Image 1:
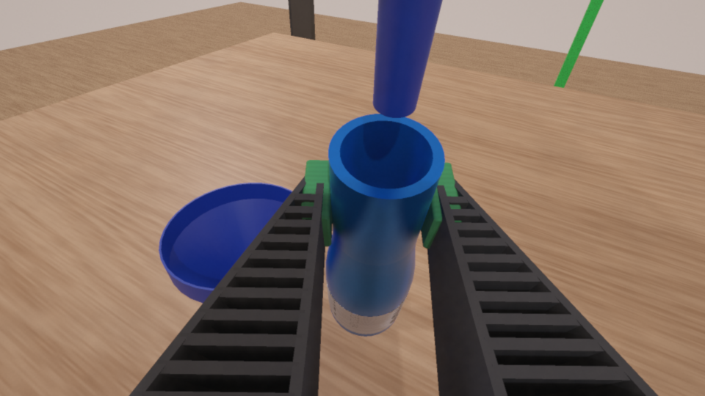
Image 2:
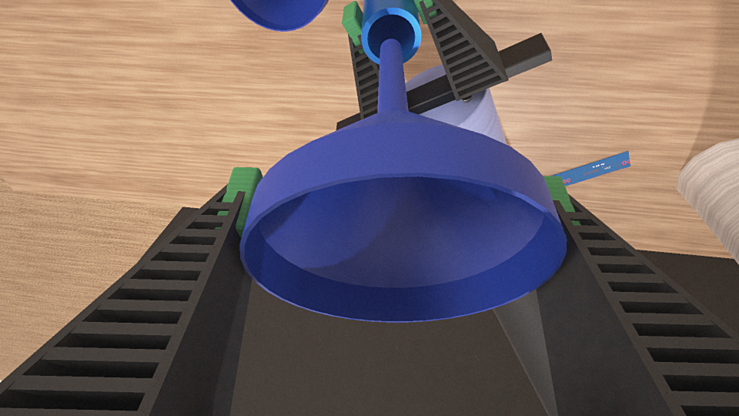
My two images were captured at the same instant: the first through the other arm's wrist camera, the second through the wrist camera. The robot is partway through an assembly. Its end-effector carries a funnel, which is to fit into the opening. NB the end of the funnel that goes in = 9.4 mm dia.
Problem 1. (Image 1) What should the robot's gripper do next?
It's lined up and straight, so push it straight in.
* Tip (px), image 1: [394, 103]
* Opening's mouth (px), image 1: [386, 151]
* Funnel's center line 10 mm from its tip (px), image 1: [402, 48]
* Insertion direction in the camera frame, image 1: [-0.02, 0.58, 0.81]
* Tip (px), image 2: [390, 49]
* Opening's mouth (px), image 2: [391, 39]
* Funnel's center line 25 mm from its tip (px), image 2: [392, 92]
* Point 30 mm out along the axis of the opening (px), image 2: [392, 87]
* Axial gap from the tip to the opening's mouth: 10.1 mm
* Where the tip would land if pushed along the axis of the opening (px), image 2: [390, 34]
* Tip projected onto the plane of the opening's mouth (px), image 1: [388, 145]

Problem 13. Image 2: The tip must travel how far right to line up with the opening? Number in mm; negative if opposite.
0.3
